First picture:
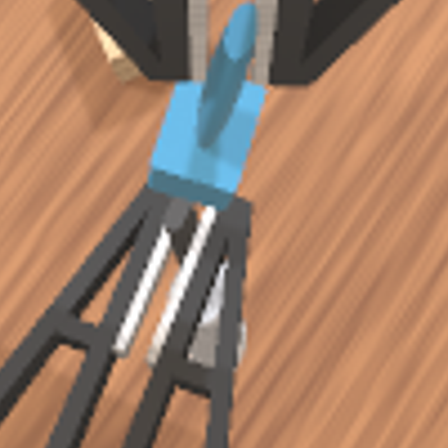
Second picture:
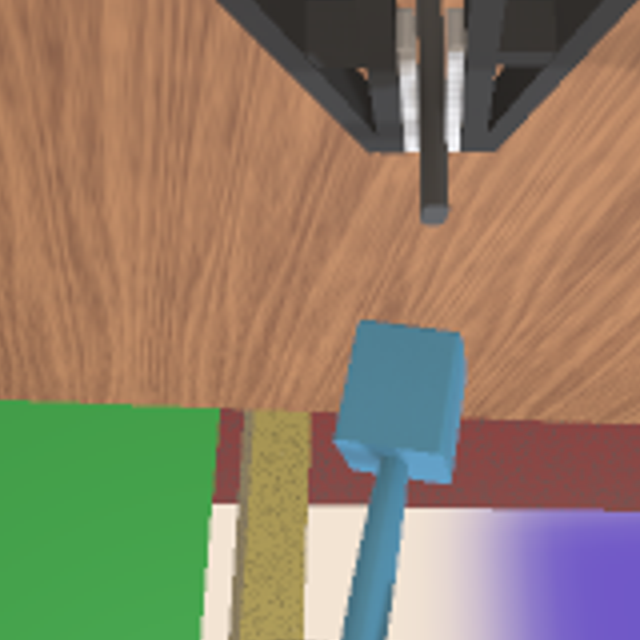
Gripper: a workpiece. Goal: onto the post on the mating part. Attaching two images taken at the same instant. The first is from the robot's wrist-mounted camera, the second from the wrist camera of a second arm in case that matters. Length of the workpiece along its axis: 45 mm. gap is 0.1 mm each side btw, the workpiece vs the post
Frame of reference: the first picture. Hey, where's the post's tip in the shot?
[178, 210]

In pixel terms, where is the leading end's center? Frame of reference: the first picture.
[200, 150]

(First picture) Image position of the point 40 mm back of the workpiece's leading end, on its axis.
[235, 49]

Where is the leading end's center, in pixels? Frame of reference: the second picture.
[415, 346]

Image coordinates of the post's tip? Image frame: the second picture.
[434, 215]

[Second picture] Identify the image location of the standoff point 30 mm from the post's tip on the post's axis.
[442, 520]

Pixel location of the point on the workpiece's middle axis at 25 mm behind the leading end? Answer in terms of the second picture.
[369, 608]

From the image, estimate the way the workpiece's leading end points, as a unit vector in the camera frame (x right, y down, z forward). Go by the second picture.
[0.16, -0.85, 0.50]

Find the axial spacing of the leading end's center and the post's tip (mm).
12.5 mm

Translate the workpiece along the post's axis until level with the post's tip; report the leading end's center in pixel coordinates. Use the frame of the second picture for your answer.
[413, 234]

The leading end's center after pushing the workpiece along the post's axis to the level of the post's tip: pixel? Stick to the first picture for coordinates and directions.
[207, 181]

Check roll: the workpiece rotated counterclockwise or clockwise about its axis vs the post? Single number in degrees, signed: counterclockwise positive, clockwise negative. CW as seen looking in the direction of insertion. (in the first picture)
9.1

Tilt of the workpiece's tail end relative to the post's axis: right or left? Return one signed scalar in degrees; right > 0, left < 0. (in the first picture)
7.0

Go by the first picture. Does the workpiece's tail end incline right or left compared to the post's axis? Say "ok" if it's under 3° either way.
right

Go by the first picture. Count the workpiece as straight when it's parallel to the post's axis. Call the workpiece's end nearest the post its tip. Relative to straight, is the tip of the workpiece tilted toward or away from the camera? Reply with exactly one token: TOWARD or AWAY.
AWAY

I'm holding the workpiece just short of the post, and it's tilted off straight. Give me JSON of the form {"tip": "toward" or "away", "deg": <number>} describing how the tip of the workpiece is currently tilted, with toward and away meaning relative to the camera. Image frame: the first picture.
{"tip": "away", "deg": 8.3}

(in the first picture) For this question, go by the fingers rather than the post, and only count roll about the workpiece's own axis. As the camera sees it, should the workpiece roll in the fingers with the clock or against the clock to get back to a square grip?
against the clock

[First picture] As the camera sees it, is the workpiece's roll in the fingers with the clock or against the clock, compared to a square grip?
with the clock

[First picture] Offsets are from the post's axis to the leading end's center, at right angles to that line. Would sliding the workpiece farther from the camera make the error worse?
Yes

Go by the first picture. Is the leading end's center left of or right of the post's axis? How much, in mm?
right, 4.9 mm

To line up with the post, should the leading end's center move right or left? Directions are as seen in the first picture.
left

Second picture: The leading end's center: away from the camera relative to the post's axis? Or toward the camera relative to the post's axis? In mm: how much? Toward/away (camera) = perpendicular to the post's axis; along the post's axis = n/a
away, 5.2 mm

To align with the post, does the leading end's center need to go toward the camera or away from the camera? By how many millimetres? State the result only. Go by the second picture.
toward, 5.2 mm

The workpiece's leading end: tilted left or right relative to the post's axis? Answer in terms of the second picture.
right

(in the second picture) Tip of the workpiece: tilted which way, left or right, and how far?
10.5° to the right
